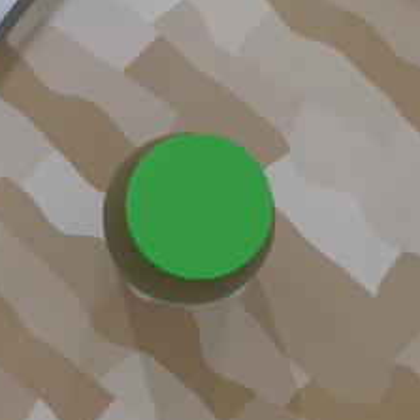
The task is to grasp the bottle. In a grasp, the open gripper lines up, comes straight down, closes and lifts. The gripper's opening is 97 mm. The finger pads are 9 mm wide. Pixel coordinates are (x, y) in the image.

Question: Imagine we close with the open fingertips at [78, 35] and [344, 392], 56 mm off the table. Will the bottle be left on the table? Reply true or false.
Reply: false
